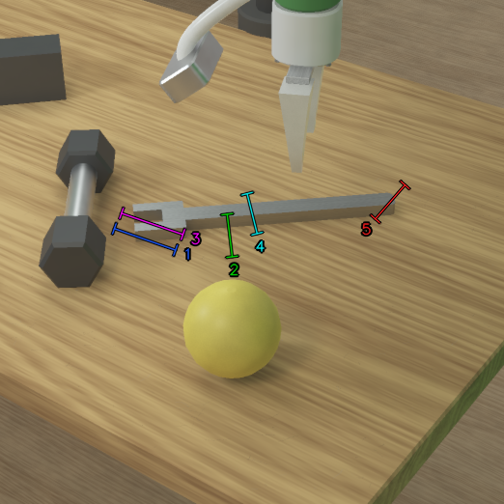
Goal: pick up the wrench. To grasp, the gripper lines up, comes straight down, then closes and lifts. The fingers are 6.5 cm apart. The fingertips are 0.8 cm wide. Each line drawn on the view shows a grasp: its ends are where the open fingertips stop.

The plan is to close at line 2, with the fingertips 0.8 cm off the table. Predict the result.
A finger hits the wrench on the way in.
